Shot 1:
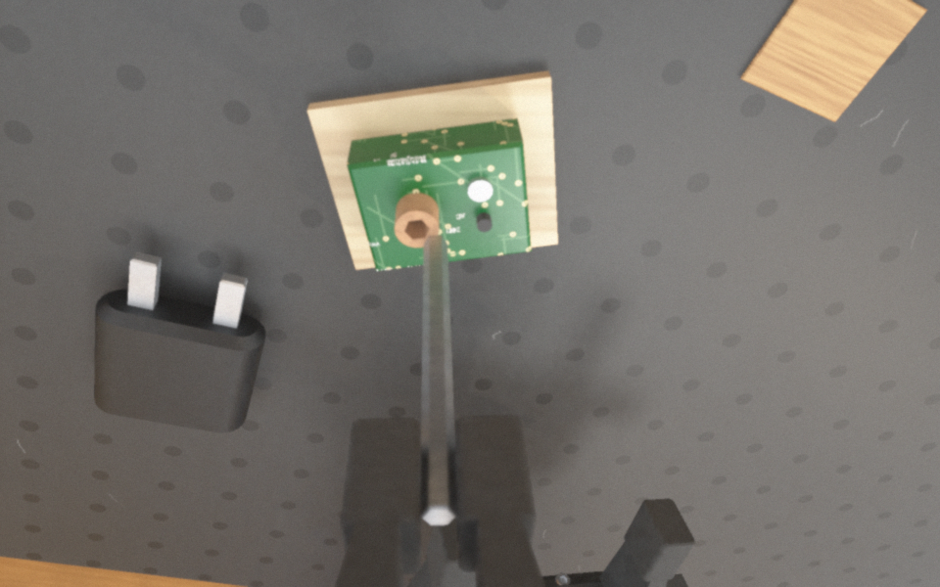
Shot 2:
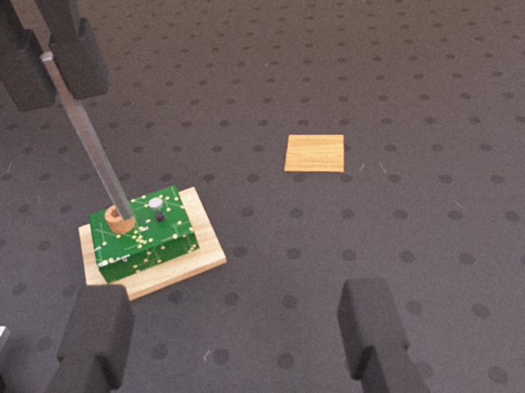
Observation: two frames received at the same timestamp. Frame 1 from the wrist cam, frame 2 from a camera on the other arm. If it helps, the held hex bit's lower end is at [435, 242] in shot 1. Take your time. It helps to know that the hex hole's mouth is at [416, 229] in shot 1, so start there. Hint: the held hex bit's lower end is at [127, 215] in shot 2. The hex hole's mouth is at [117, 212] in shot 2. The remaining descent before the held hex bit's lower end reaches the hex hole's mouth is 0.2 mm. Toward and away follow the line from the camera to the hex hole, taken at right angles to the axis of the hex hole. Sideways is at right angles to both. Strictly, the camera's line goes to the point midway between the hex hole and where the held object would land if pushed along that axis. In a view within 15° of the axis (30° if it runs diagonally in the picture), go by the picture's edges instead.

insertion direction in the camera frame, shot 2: [0.10, 0.69, 0.71]
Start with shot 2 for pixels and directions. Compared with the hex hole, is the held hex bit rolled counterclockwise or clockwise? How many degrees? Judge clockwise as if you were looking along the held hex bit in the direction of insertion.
8° clockwise
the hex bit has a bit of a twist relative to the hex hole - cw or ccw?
cw
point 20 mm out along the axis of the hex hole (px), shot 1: [415, 286]
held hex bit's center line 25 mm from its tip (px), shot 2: [104, 169]
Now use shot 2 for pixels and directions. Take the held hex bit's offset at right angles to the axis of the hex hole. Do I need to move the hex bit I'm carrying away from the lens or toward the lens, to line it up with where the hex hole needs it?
I need to move it away from the lens.
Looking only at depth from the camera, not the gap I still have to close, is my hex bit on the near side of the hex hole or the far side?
It's on the near side.
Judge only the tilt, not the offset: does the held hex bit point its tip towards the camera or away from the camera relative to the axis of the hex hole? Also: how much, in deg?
0°
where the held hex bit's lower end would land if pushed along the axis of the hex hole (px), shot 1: [435, 242]
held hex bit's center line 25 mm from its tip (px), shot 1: [436, 316]
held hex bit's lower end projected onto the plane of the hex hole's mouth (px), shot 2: [127, 216]
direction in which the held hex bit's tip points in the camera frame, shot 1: [-0.06, -0.64, 0.77]
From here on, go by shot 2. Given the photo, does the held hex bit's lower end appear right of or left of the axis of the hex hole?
right
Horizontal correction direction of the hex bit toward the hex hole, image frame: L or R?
L
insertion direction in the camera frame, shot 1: [-0.06, -0.64, 0.76]
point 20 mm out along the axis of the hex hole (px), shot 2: [98, 176]
